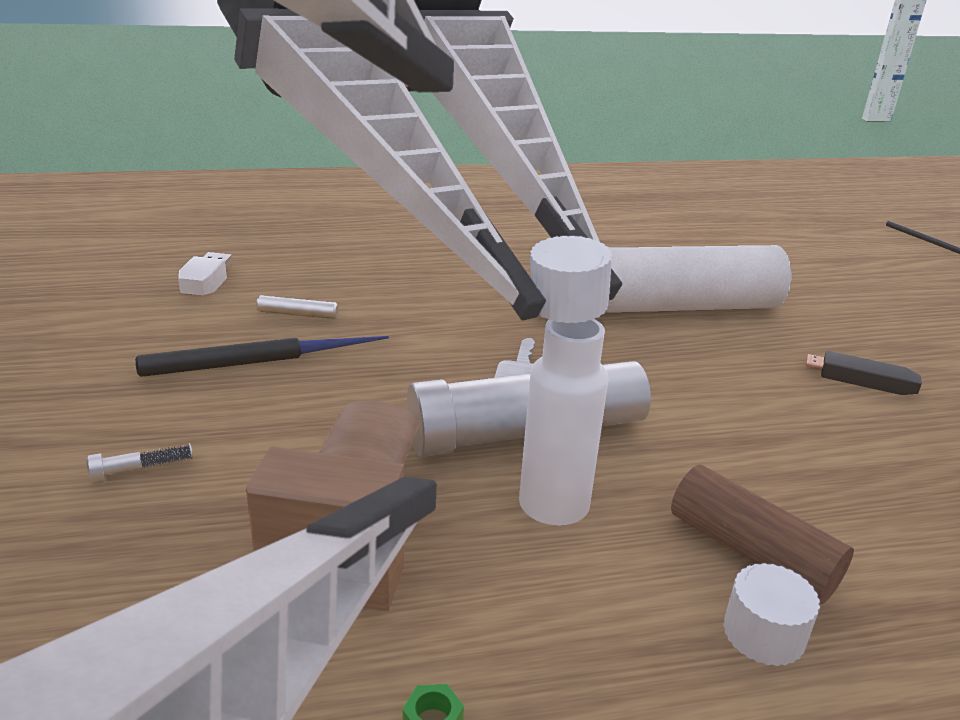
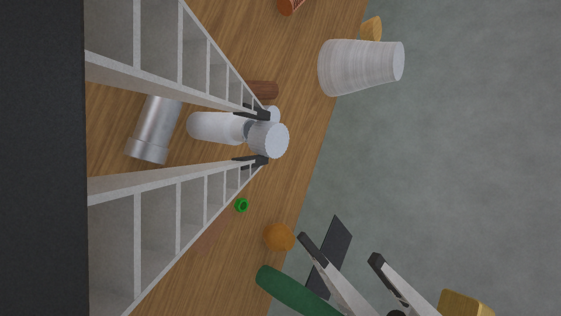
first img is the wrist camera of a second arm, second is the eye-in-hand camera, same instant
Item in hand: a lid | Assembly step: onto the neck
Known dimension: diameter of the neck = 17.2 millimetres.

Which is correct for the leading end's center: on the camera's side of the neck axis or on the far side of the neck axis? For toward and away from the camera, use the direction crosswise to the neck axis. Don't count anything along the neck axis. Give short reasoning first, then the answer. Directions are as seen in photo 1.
Photo 1: leading end at (568, 302), neck at (575, 327)
Photo 2: leading end at (260, 137), neck at (251, 130)
Let g be the gap along the axis, d the offset away from photo 1's camera, and s the offset to the right in photo 1
s ≈ -2.7 mm
In photo 1 it looks 6.6 mm out along the axis: 0.88 g + 0.47 d = 6.6
In photo 2 it looks 6.0 mm out along the axis: 0.67 g - 0.55 d + 0.49 s = 6.0
Solving: g = 8.9 mm, d = -2.5 mm
=> Camera's side

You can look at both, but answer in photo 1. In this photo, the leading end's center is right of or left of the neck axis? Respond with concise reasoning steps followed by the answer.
Leading end at (568, 302), neck at (575, 327)
Gap along the axis ≈ 8.8 mm
Pushed straight on, it lands at (565, 330)
Its miss has a component of 9.2 px left
Scale that way ≈ 3.47 px/mm
Offset = 9.2 / 3.47 = 2.7 mm
=> Left

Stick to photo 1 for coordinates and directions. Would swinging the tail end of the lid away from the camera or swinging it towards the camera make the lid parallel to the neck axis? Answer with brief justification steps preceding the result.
Leading end at (568, 302)
10 mm back along its center line: (570, 271)
If it were straight, that would be at (572, 270)
The difference has a component of 0.8 px towards the camera
At about 1.51 px/mm, that's 0.8 / 1.51 = 0.5 mm
Its tail end leans asin(0.5 / 10) = 3° that way, so its leading end points away from the camera
=> Away
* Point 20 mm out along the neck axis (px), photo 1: (582, 264)
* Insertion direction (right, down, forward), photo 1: [-0.05, 0.86, 0.51]
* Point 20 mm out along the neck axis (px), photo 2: (273, 132)
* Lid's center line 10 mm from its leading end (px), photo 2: (271, 139)
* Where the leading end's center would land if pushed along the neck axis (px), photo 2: (251, 136)

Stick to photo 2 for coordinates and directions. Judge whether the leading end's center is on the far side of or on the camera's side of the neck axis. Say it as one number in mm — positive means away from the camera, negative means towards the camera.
0.2

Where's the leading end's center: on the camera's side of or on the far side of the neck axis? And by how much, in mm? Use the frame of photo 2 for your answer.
0.2 mm to the far side

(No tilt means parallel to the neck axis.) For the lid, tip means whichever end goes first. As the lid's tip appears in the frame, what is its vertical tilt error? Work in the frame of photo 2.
Tip tilted up

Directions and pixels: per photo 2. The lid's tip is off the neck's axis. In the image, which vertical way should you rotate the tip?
Down
